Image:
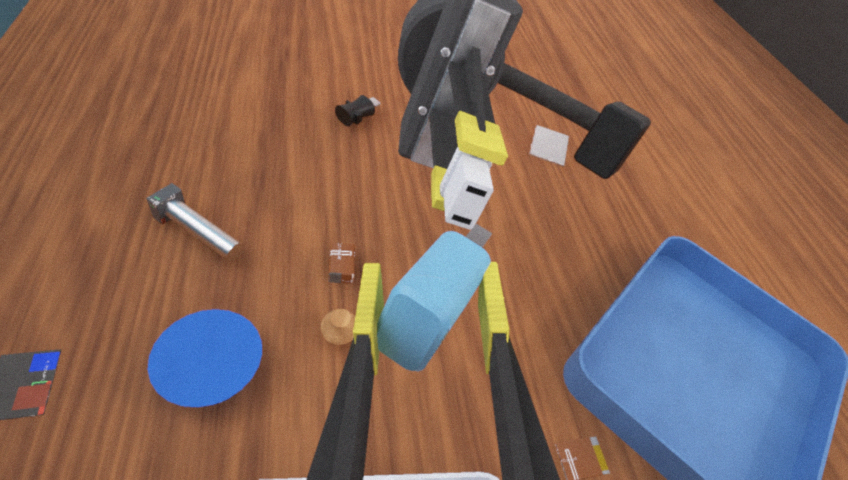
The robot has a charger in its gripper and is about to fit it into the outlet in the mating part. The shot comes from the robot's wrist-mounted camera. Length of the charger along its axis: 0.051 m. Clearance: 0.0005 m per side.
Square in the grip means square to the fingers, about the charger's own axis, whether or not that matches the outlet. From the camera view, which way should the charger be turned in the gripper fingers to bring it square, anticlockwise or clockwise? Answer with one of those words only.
anticlockwise
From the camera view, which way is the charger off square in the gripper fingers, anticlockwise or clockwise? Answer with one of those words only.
clockwise
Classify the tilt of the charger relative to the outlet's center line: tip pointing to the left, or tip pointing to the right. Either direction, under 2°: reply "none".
right
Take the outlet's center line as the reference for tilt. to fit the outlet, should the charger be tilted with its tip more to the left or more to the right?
left
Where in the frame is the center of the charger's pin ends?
[476, 242]
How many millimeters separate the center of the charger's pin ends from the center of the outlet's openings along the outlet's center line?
10.5 mm
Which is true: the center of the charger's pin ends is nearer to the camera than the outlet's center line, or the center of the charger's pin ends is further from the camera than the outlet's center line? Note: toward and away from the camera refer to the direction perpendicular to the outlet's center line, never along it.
further
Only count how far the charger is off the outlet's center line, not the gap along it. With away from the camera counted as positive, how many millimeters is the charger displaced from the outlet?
8.7 mm
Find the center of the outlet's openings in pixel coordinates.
[468, 205]
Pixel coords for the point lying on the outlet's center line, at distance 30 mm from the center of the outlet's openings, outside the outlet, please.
[476, 259]
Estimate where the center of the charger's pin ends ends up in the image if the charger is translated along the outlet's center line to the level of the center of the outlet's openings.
[473, 225]
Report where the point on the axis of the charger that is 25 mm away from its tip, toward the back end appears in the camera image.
[446, 281]
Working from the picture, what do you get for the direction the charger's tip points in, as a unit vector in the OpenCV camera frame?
[0.44, -0.46, 0.77]
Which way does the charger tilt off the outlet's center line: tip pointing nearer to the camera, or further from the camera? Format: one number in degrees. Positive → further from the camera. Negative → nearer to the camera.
10
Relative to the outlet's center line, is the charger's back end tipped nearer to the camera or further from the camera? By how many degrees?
10° nearer
